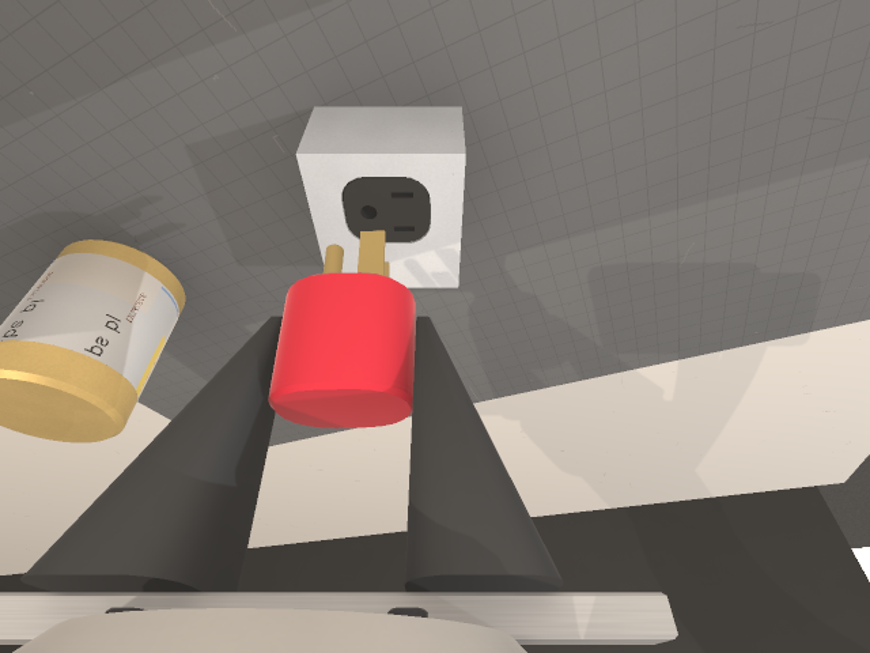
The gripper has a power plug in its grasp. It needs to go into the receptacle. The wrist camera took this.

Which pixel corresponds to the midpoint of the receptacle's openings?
(387, 212)

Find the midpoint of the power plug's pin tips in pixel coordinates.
(357, 248)

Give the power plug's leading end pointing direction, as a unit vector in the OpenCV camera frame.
[-0.03, -0.86, 0.52]

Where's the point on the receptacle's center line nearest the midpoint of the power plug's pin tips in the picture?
(380, 266)

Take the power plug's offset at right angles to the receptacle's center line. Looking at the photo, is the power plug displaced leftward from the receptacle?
Yes

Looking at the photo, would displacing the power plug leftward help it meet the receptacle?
No

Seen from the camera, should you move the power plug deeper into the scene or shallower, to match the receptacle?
Deeper

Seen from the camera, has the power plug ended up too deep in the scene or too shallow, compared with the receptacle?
Too shallow

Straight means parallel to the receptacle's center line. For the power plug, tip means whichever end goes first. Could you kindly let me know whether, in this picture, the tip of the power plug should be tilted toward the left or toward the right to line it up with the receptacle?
The tip should be tilted toward the right.

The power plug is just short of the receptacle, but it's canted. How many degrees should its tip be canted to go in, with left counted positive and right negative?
-3°

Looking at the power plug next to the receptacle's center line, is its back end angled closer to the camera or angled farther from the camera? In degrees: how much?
farther, 9°

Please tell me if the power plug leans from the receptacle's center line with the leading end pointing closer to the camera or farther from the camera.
closer
